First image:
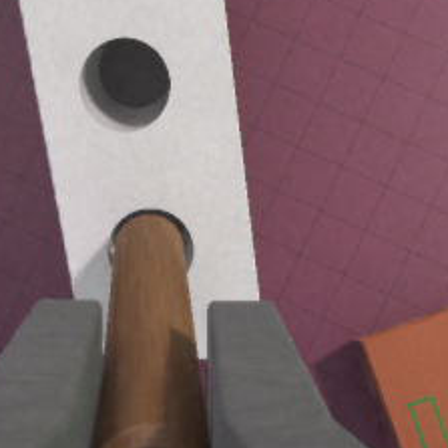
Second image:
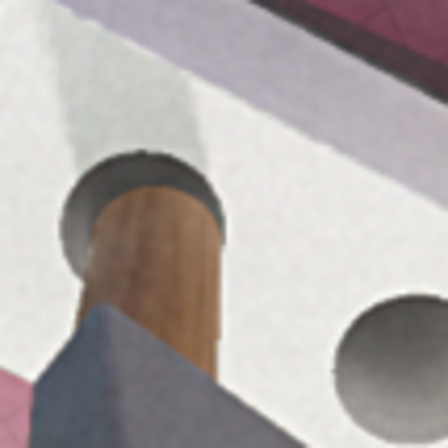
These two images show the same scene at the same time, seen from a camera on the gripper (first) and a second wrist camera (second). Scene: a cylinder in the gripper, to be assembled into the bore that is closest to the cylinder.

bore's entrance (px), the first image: (150,251)
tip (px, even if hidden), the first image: (148,245)
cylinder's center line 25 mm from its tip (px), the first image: (149,298)
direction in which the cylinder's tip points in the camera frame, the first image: [0.01, -0.37, 0.93]
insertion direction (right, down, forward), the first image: [0.05, -0.33, 0.94]
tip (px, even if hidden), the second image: (157,242)
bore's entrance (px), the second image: (142,229)
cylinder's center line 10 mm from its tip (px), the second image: (152,286)
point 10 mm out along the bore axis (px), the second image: (144,272)
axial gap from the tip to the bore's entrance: 1.4 mm
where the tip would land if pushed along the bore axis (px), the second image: (156,236)
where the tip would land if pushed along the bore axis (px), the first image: (149,243)
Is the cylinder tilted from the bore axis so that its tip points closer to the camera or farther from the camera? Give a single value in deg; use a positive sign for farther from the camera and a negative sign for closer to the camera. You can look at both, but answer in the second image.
0
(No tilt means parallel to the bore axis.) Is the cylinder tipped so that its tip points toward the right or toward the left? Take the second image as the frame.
Its tip points toward the right.
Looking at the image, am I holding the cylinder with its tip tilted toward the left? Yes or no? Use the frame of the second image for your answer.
No
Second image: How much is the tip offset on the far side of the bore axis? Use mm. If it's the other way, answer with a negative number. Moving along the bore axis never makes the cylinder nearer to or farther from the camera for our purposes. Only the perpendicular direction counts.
0.7
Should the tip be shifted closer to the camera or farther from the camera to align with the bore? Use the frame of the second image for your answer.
closer
